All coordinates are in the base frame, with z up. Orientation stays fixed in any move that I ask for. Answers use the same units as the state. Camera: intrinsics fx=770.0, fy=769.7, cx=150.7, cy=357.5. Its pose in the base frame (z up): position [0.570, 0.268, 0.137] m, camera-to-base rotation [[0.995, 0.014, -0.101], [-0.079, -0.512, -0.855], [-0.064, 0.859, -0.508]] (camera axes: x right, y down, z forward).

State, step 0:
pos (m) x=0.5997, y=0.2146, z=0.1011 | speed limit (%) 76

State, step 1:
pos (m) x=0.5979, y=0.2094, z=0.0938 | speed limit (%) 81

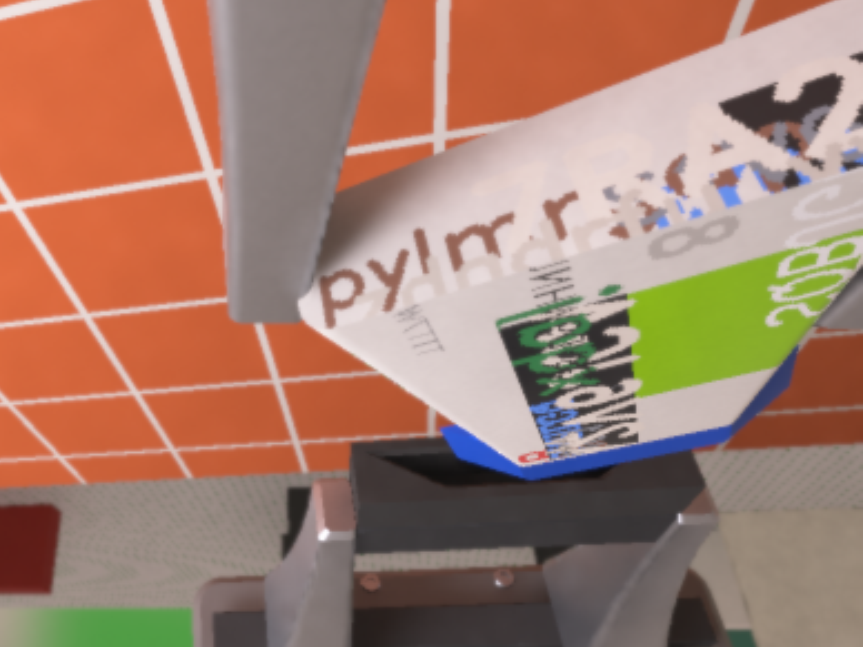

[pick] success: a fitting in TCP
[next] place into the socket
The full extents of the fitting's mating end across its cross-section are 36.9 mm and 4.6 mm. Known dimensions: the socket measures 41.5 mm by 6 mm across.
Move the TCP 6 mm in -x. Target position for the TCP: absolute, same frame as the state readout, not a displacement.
x=0.5919, y=0.2094, z=0.0938
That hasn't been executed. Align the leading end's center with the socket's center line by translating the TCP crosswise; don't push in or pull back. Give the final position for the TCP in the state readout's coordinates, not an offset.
x=0.5928, y=0.2082, z=0.0837
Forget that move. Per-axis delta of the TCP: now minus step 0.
x=-0.0018, y=-0.0052, z=-0.0073
